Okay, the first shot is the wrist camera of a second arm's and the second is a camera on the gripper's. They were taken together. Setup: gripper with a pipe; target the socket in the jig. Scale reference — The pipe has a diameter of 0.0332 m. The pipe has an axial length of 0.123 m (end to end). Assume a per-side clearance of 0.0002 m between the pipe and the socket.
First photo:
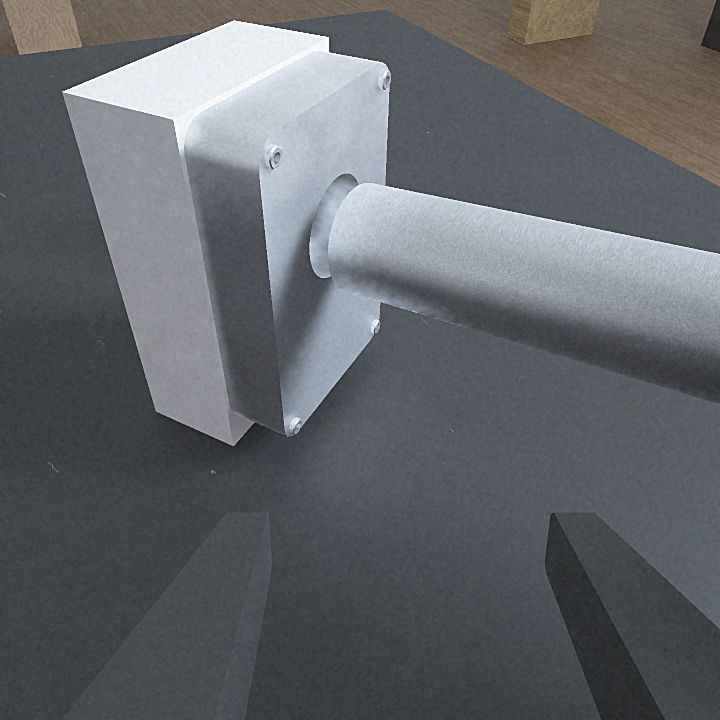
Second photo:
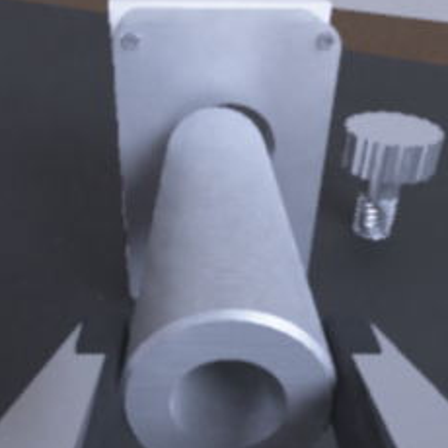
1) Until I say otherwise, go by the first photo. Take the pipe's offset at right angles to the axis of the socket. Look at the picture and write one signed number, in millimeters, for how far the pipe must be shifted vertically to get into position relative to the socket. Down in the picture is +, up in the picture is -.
-1 mm
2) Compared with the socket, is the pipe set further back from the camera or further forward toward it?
Further forward
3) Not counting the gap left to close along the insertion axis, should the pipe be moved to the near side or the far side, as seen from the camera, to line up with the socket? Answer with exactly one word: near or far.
far
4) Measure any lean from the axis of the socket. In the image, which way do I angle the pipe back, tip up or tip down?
Tip up
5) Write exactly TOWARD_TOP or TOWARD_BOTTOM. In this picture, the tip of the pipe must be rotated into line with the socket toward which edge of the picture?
TOWARD_TOP
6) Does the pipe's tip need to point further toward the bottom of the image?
No
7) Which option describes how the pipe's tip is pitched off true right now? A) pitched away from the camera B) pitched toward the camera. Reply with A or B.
A
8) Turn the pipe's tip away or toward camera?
toward
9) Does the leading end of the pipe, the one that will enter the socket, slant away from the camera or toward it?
away
